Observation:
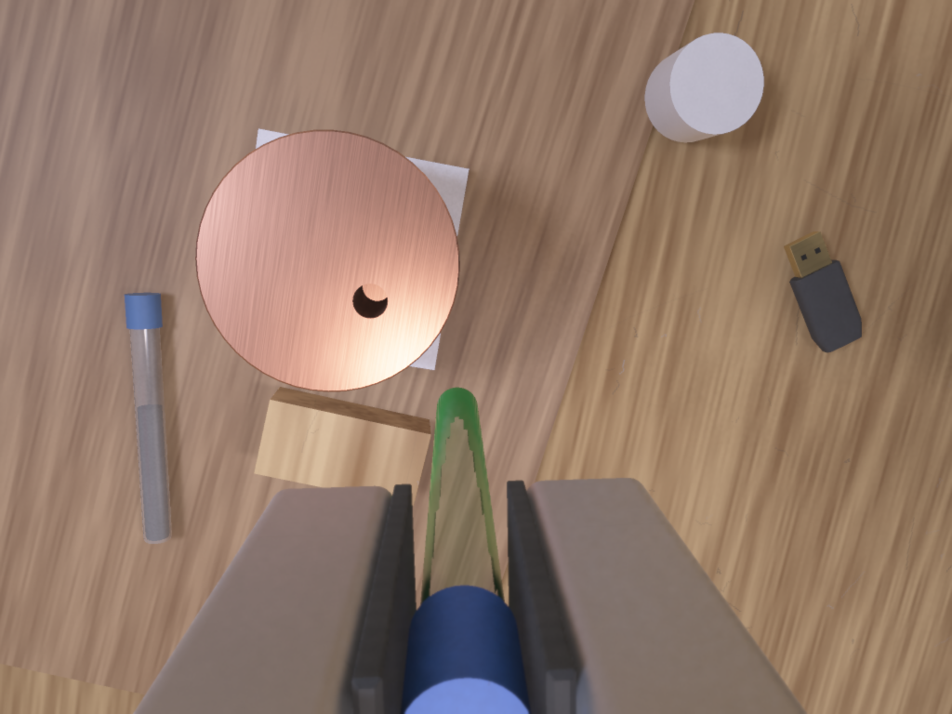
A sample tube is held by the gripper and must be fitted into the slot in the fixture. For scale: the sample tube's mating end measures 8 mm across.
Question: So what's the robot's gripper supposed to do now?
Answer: Tilt the sample tube's back end 3 degrees to the right, pivoting on its tip. Move the sample tube 0.0184 m to the left and 0.0167 m toward the top of the picture. Then slide it straight in.
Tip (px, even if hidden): [457, 406]
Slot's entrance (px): [370, 301]
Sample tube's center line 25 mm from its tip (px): [458, 442]
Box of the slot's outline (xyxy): [352, 283, 387, 318]
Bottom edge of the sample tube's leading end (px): [457, 423]
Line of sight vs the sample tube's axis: 14 degrees
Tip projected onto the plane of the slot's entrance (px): [446, 367]
